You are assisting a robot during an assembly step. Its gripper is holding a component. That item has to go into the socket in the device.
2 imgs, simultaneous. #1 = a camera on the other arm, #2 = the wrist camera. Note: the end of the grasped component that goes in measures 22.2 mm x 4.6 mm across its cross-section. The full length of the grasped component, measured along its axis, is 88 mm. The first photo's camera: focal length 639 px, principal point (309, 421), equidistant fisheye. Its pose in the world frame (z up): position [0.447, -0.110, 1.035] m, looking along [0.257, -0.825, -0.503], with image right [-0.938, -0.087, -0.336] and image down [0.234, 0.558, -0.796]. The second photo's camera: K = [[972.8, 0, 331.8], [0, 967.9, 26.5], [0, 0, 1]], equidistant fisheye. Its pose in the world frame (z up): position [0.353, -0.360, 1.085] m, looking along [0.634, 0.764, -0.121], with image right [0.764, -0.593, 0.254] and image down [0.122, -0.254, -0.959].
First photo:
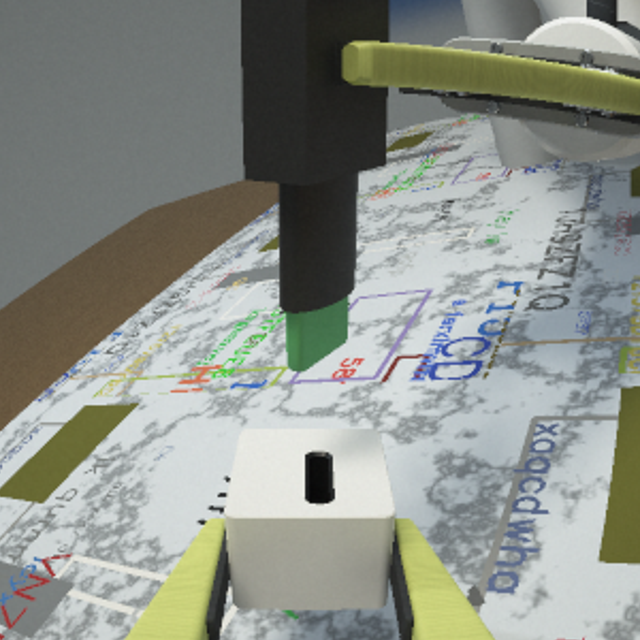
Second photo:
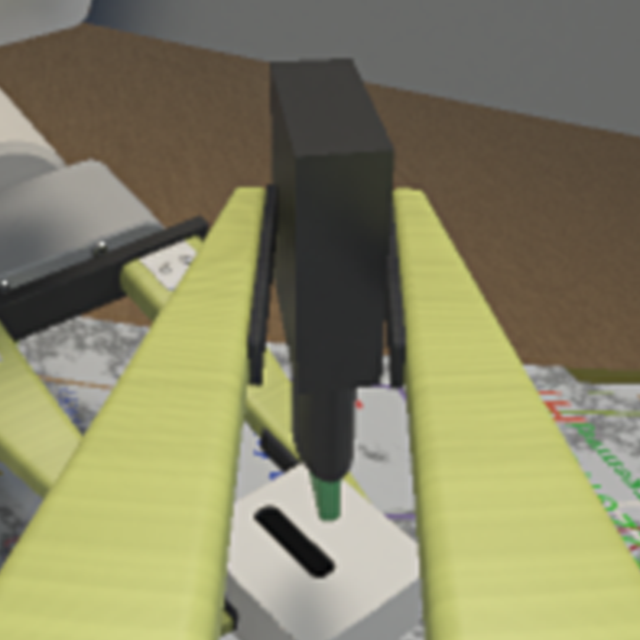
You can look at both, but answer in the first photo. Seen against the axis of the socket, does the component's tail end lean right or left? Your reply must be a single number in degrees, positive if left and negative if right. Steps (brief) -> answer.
Tip at (318, 353)
50 mm back along its center line: (320, 137)
If it were straight, that would be at (319, 136)
The difference has a component of 0.8 px right
At about 4.78 px/mm, that's 0.8 / 4.78 = 0.2 mm
Its tail end leans asin(0.2 / 50) = 0° that way
Answer: 0

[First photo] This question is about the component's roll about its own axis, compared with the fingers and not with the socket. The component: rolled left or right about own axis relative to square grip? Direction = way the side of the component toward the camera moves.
Right

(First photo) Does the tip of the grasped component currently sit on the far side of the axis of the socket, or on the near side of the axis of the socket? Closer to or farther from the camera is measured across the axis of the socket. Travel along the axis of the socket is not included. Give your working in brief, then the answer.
The first photo: tip at (318, 353), socket at (319, 475)
The second photo: tip at (321, 483), socket at (293, 541)
Let g be the gap along the axis, d the offset away from the first photo's camera, and s the offset to the right in the first photo
s ≈ -0.3 mm
In the first photo it looks 28.4 mm out along the axis: 0.85 g + 0.52 d = 28.4
In the second photo it looks 12.6 mm out along the axis: 0.57 g - 0.61 d - 0.55 s = 12.6
Solving: g = 29.2 mm, d = 6.9 mm
Answer: Far side

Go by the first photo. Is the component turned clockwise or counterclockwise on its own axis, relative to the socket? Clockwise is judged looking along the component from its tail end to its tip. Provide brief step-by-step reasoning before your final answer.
Across its tip, its midline runs from (310, 351) to (326, 356)
Matched to the socket, that would run from (309, 353) to (328, 354)
So it's rolled about 32° clockwise
Answer: Clockwise

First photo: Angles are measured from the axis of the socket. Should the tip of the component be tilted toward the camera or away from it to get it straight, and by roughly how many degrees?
Toward the camera, 5°

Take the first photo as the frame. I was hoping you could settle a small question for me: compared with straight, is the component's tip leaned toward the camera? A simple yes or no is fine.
No
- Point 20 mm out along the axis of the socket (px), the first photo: (319, 401)
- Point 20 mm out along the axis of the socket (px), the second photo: (297, 490)
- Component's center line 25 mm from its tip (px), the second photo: (322, 398)
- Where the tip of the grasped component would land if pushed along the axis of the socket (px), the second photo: (313, 559)
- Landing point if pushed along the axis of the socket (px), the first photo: (318, 461)
